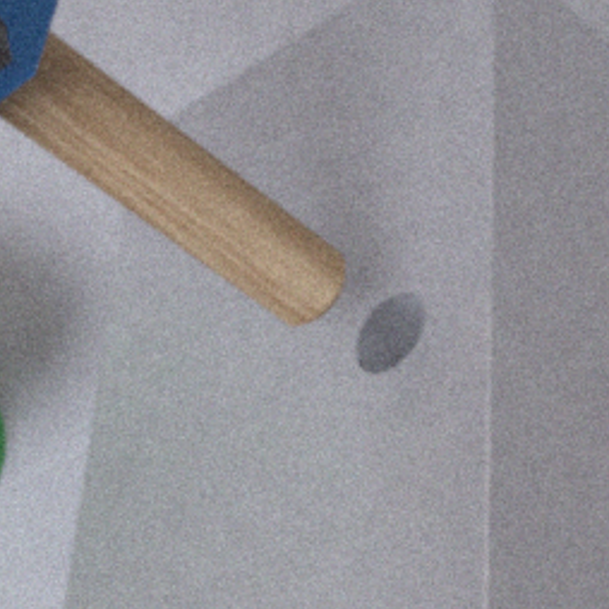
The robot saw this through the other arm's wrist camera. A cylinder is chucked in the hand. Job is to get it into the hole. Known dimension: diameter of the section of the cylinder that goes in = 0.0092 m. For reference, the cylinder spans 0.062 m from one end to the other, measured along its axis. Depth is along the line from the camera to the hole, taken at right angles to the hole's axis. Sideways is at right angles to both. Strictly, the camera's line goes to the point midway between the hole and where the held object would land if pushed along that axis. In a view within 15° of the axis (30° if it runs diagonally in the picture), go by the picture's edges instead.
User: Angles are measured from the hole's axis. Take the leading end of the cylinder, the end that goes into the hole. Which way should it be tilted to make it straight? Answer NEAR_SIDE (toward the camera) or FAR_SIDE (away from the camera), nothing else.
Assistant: FAR_SIDE

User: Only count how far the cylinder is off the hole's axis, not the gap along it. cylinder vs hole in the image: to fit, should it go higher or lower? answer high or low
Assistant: high

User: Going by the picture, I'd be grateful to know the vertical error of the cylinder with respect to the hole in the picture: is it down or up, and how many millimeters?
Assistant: Down, 0.8 mm

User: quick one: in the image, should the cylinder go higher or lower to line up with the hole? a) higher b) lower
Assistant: a

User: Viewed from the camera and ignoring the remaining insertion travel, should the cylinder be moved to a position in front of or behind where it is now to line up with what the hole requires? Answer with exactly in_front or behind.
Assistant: in_front
